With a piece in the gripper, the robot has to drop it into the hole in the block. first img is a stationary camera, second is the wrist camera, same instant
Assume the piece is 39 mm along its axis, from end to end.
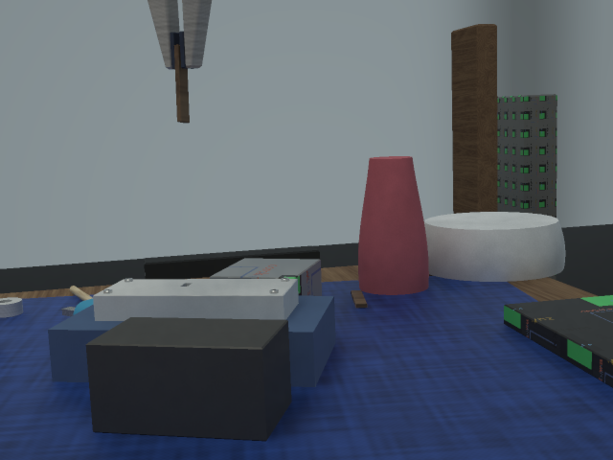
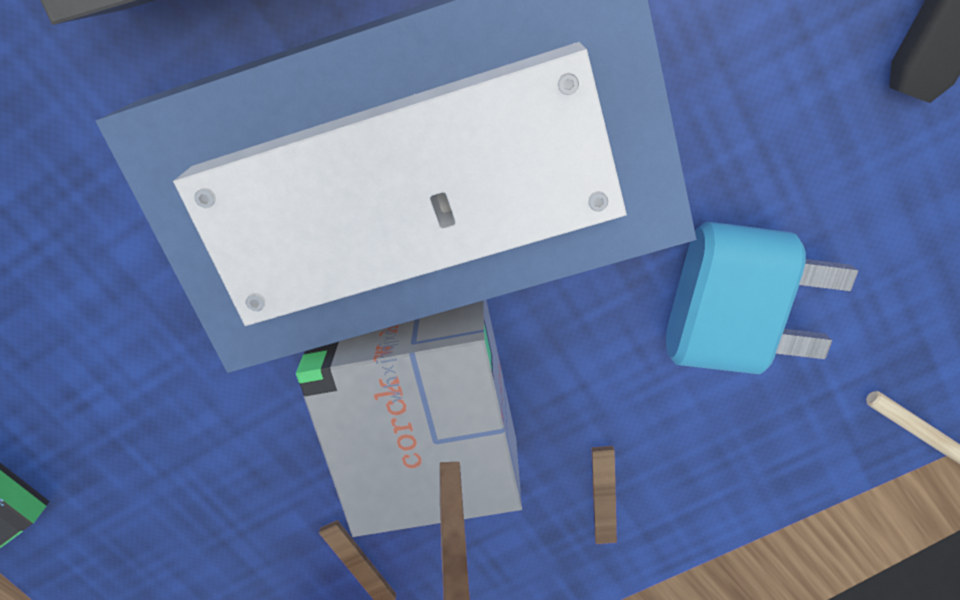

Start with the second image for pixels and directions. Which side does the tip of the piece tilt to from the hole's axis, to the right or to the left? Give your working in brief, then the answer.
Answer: Tip at x=449, y=479
10 mm back along its center line: x=452, y=537
If it were straight, that would be at x=447, y=530
The difference has a component of 6.1 px to the right
At about 7.94 px/mm, that's 6.1 / 7.94 = 0.8 mm
Its rear end leans asin(0.8 / 10) = 5° that way, so its tip points to the left
So: left
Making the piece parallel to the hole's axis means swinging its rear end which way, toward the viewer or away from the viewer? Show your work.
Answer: Tip at x=449, y=479
10 mm back along its center line: x=452, y=537
If it were straight, that would be at x=447, y=530
The difference has a component of 7.3 px away from the viewer
At about 6.16 px/mm, that's 7.3 / 6.16 = 1.2 mm
Its rear end leans asin(1.2 / 10) = 7° that way, so its tip points toward the viewer
So: toward
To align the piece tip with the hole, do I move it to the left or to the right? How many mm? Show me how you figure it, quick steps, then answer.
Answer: Tip at x=449, y=479, hole at x=442, y=210
Gap along the axis ≈ 81.8 mm
Pushed straight in, it lands at x=459, y=256
Its miss has a component of 20.2 px to the right
Scale that way ≈ 4.35 px/mm
Offset = 20.2 / 4.35 = 4.6 mm
So: 4.6 mm left
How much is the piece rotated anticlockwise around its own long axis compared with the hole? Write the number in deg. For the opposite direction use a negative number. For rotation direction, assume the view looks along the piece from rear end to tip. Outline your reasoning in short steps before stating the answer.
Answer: Across its tip, its midline runs from x=439, y=480 to x=459, y=479
Matched to the hole, that would run from x=439, y=482 to x=459, y=476
So it's rolled about 18° clockwise
So: -18
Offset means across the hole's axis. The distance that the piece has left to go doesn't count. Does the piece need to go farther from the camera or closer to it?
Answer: Closer to the camera, by 10.7 mm.
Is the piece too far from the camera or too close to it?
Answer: Too far from the camera, by 10.7 mm.
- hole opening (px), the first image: x=186, y=284
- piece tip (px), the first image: x=183, y=122
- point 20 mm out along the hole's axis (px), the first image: x=184, y=245
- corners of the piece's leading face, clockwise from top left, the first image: x=176, y=122, x=181, y=121, x=189, y=122, x=185, y=123
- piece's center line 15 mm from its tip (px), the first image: x=182, y=93
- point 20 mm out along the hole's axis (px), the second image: x=439, y=242
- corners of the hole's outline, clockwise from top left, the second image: x=429, y=196, x=445, y=191, x=456, y=224, x=440, y=229
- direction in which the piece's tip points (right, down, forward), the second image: [-0.07, -0.54, 0.84]
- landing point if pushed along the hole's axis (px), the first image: x=192, y=279
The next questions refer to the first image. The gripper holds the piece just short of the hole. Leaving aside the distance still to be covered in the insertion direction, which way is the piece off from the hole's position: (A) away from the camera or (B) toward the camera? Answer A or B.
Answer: A
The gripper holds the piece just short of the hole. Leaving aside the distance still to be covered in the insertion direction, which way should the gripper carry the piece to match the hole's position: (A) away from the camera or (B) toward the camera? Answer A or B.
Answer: B
